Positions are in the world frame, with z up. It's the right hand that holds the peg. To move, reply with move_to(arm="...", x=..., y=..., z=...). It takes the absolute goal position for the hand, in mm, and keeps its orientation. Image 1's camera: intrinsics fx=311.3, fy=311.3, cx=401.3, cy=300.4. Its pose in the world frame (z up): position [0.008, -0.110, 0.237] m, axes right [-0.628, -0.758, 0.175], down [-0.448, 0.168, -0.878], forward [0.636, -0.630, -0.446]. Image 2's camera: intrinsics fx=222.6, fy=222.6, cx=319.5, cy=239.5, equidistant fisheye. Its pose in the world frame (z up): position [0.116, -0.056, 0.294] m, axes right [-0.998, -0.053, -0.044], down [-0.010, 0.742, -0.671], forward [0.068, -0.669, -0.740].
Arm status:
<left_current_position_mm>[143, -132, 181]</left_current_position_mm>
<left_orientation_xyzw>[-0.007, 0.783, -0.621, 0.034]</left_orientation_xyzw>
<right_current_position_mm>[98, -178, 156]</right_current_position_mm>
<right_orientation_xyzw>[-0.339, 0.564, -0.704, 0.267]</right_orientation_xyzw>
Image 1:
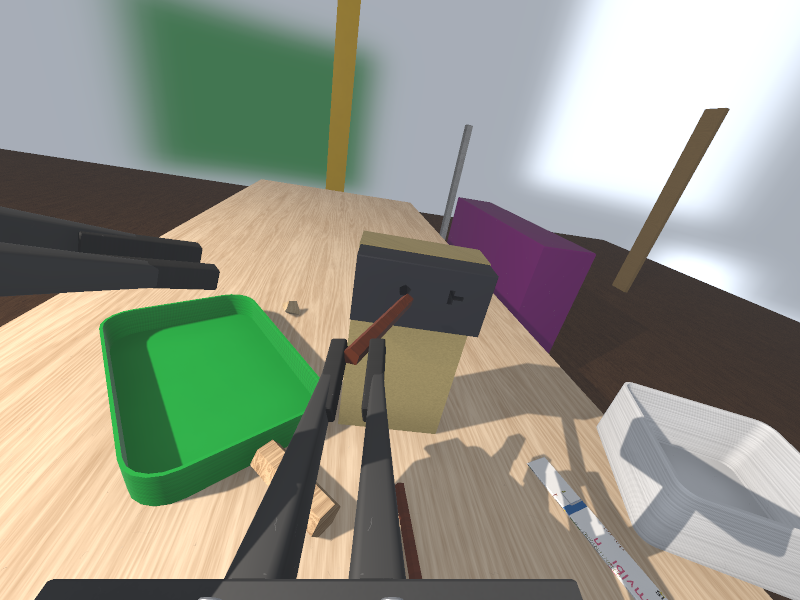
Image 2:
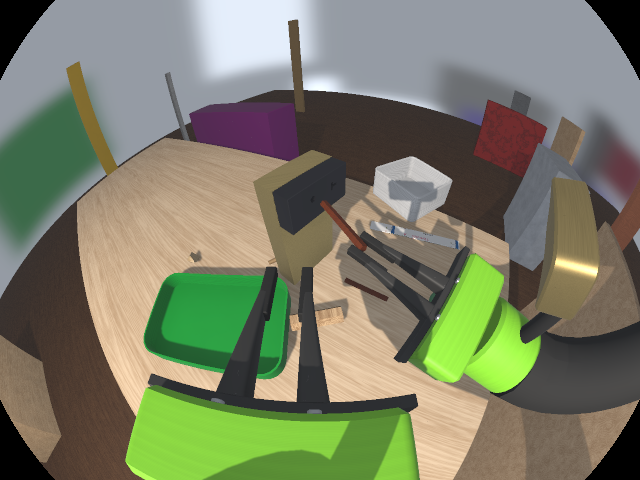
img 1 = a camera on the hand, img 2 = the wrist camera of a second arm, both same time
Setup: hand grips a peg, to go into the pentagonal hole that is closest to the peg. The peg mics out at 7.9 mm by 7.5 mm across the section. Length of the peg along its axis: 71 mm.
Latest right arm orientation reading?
[-0.339, 0.564, -0.704, 0.267]

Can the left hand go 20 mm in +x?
move_to(arm="left", x=163, y=-132, z=181)
